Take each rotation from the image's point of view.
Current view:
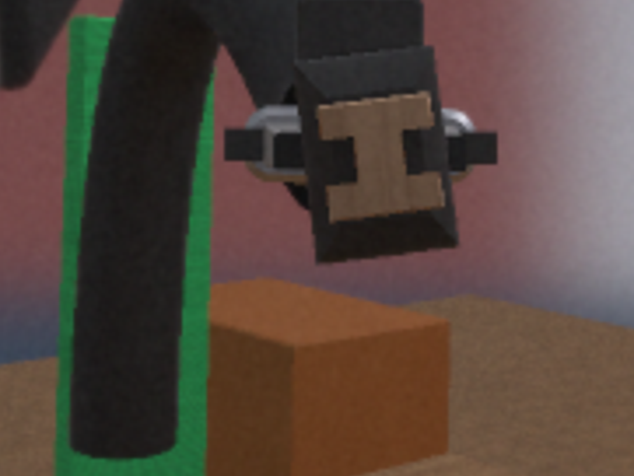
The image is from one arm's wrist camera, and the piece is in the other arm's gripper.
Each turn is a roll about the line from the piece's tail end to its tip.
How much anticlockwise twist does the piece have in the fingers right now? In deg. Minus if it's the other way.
8
